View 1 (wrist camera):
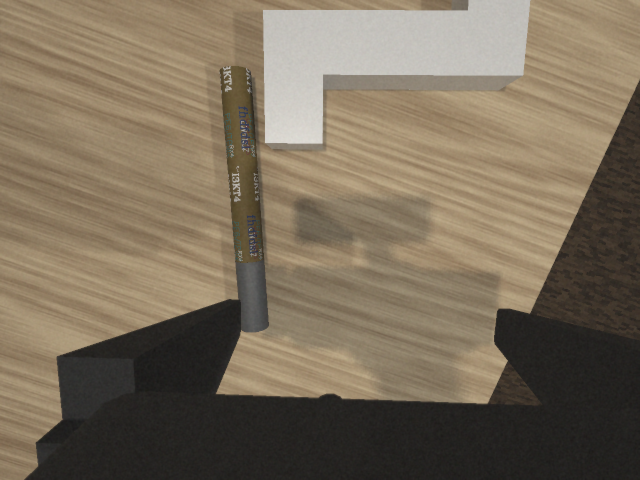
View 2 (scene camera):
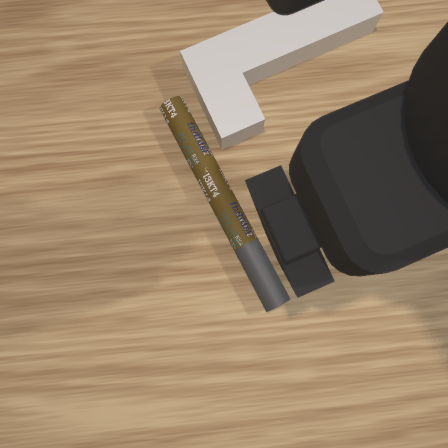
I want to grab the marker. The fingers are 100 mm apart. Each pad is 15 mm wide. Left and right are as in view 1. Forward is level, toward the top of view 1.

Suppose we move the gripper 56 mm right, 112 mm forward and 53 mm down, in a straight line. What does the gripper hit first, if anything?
The Z-shaped part

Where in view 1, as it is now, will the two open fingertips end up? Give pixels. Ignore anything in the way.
(369, 66) and (567, 71)

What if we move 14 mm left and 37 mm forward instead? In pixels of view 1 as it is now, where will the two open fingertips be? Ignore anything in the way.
(200, 221) and (466, 230)

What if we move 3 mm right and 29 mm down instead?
(262, 293) and (469, 300)
